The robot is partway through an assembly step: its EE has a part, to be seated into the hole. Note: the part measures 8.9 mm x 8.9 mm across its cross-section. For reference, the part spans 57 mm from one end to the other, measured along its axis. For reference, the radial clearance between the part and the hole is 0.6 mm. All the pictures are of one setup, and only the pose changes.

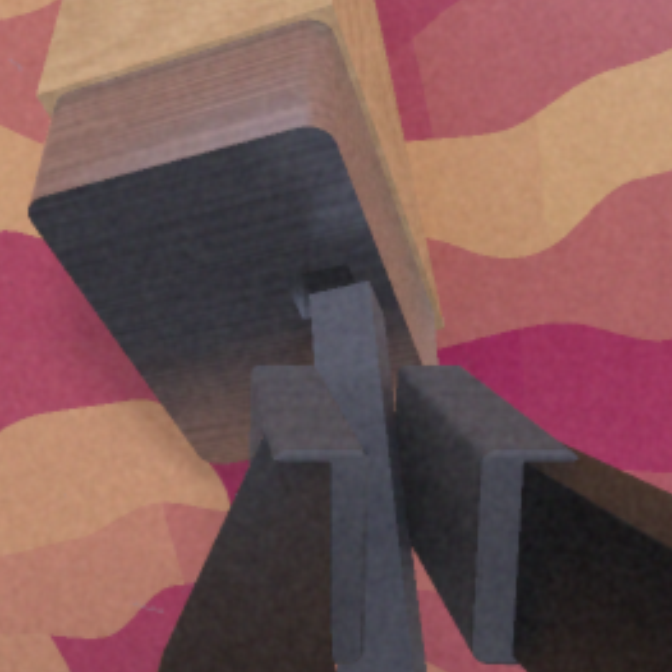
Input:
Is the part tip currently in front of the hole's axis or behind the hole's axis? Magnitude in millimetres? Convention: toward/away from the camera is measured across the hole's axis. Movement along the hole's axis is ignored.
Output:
2.9 mm in front
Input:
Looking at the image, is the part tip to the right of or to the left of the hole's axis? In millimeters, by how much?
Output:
3.3 mm right
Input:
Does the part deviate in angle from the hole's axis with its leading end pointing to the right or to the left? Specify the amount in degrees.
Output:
4° left

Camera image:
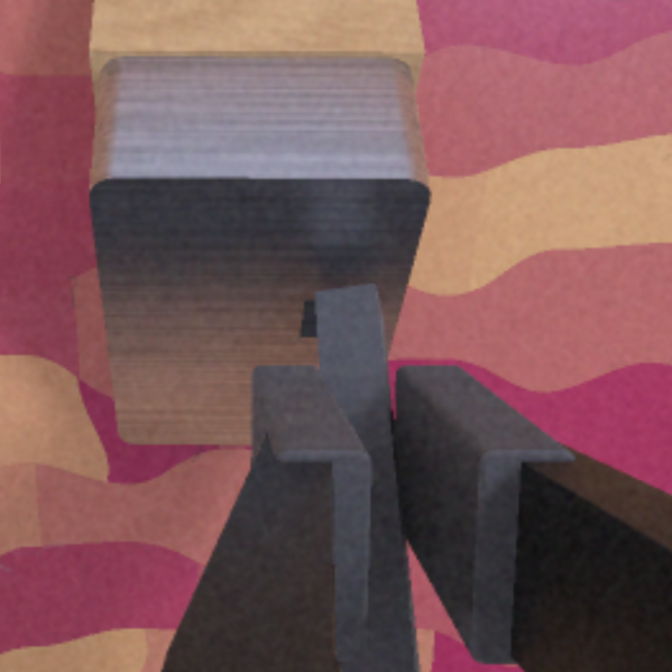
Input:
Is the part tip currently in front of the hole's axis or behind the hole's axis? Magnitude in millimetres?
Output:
8.7 mm in front
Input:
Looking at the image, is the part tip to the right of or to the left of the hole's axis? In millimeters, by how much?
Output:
2.5 mm right
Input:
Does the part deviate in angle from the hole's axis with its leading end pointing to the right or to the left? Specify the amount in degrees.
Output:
0°

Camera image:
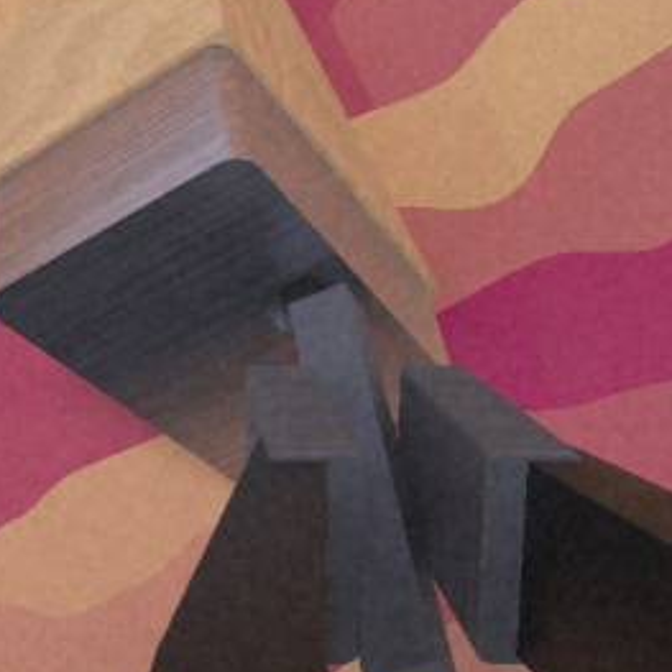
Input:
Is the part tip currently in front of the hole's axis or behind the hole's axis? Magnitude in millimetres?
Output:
0.9 mm in front
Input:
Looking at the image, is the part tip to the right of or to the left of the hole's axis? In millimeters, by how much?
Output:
4.1 mm right
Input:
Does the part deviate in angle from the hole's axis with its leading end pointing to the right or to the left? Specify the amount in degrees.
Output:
0°

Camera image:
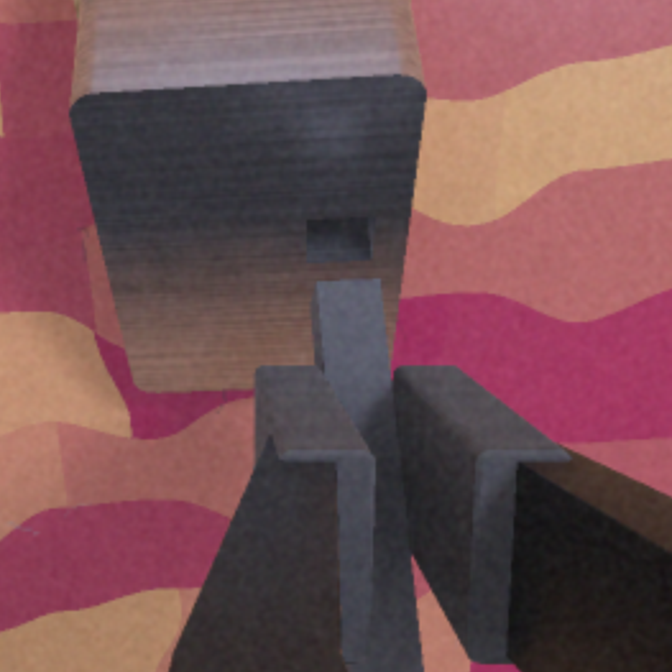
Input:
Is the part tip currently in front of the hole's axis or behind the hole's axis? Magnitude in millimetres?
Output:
2.0 mm in front
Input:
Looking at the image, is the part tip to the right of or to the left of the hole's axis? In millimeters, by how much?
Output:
0.2 mm left
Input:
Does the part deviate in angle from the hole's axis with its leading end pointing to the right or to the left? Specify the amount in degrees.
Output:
0°

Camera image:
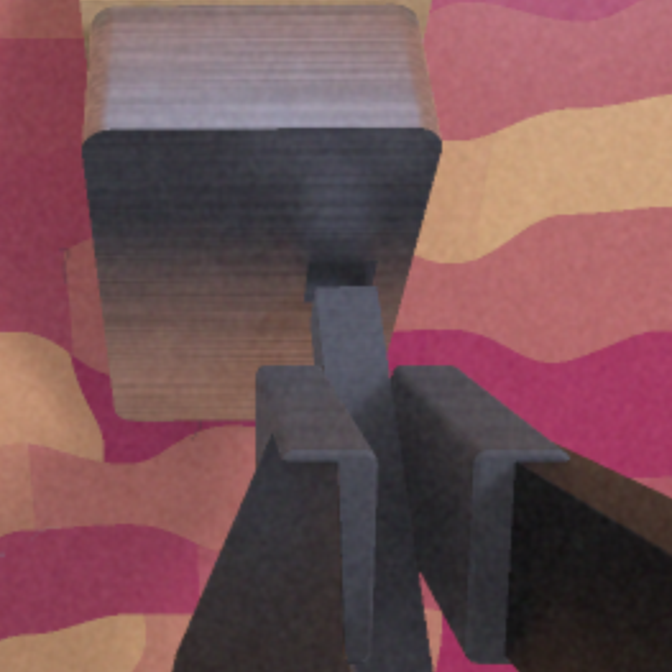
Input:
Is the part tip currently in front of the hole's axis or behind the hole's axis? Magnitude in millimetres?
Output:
0.2 mm in front
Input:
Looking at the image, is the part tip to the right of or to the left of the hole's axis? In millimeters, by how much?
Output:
0.1 mm right
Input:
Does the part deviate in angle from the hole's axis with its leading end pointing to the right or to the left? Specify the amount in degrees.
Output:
1° left

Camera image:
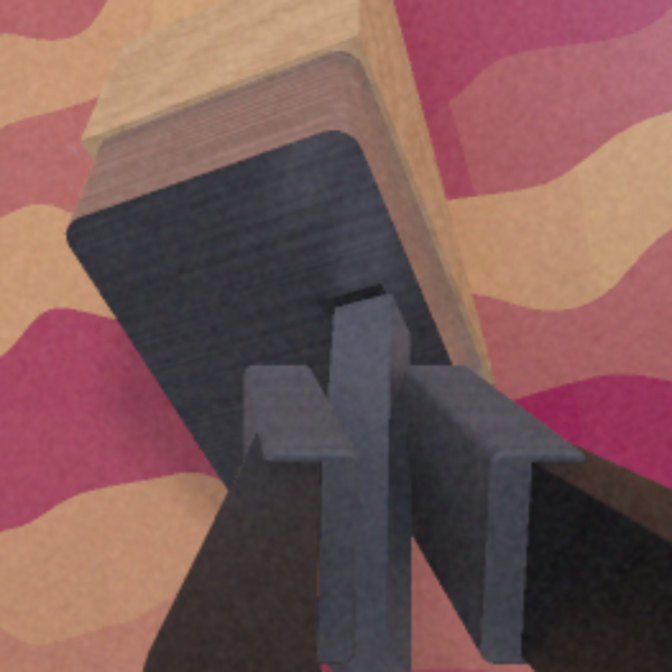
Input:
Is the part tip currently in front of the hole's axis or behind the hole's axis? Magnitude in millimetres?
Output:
0.1 mm in front
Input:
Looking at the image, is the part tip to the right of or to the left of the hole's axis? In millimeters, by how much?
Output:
1.8 mm right
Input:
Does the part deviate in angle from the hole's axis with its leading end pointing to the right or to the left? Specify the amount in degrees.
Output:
1° right

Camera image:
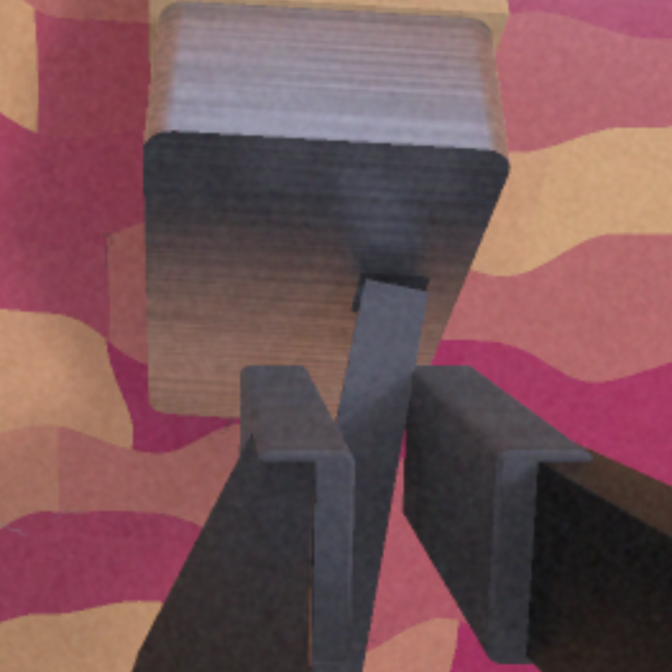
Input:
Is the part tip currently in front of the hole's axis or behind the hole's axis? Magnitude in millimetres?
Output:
2.3 mm in front
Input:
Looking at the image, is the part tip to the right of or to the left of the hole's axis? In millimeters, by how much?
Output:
0.4 mm right
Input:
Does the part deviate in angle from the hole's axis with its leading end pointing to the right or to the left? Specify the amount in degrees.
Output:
12° right

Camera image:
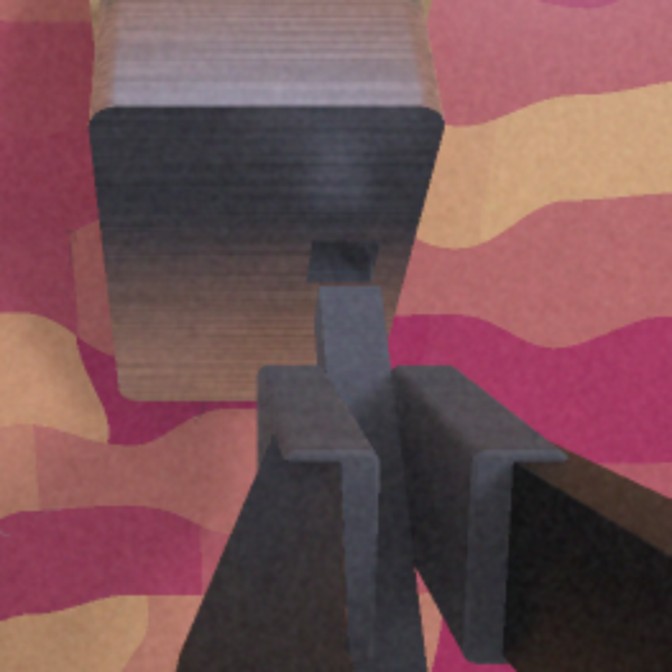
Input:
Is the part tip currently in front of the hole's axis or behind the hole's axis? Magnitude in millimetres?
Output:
0.0 mm
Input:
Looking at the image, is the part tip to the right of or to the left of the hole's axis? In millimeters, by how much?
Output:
0.0 mm
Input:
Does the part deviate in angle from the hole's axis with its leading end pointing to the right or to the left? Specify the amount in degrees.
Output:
0°
